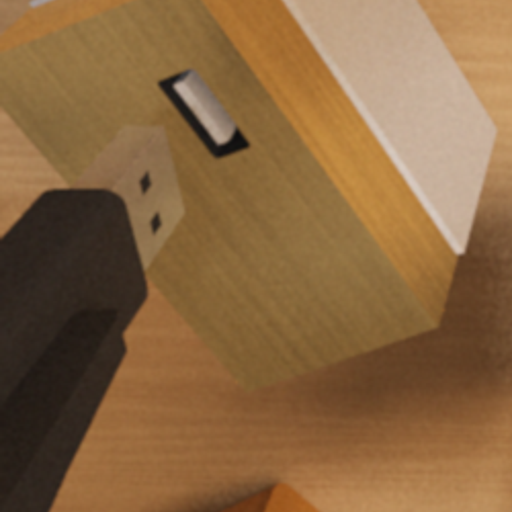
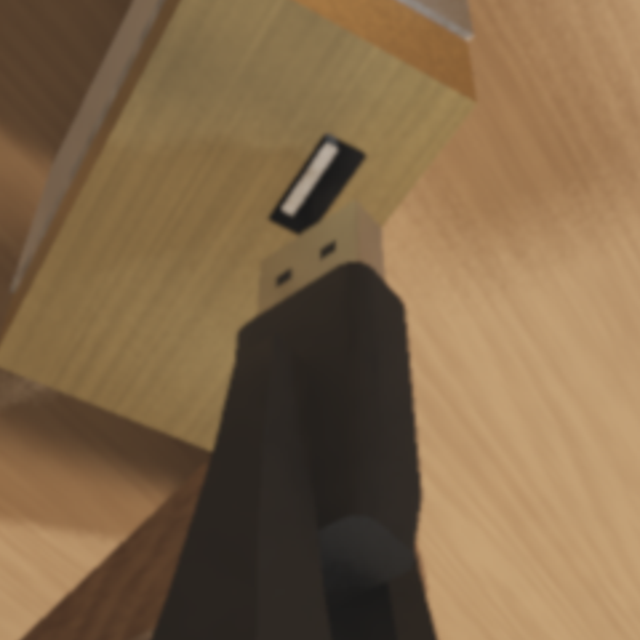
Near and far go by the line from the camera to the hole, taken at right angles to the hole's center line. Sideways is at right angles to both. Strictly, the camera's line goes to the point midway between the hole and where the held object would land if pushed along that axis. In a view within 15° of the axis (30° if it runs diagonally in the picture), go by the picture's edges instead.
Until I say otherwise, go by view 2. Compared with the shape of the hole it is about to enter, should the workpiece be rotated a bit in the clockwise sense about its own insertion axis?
No
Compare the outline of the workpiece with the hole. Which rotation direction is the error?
Clockwise
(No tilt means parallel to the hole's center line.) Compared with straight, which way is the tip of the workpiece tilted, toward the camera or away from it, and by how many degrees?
Away from the camera, 2.0°
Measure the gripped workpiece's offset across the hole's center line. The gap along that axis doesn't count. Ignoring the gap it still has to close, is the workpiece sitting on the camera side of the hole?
Yes
